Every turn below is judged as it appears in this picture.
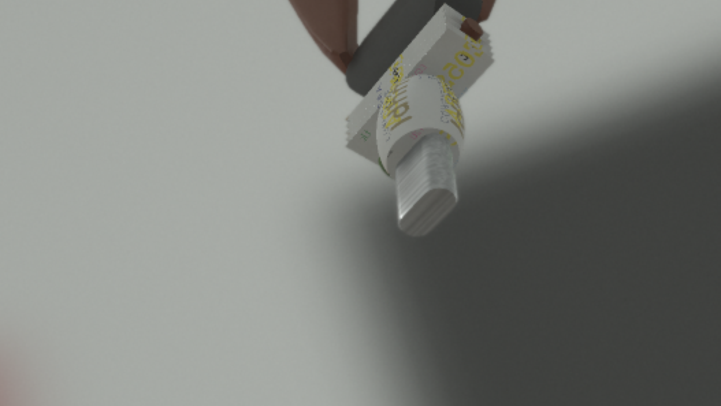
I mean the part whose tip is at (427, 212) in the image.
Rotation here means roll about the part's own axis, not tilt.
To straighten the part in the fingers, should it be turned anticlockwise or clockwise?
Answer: clockwise
